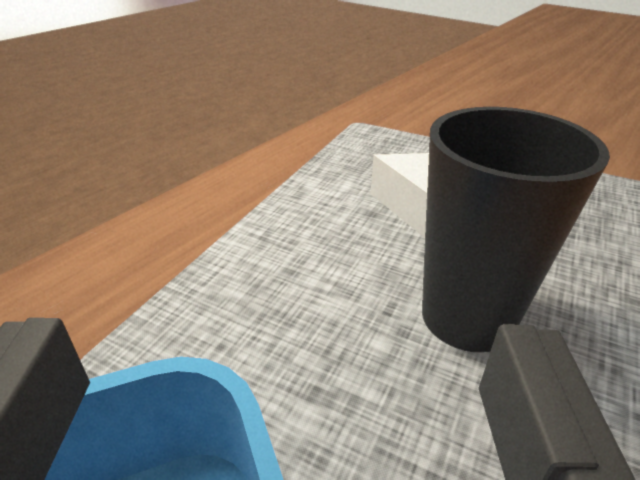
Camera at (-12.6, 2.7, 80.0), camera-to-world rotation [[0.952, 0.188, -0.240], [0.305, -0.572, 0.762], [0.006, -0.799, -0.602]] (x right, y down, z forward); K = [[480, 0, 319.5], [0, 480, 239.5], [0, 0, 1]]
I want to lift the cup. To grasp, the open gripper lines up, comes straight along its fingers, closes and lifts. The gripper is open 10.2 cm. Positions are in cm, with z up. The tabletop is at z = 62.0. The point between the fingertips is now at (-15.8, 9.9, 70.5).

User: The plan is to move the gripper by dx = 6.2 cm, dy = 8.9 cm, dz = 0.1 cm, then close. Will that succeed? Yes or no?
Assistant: No
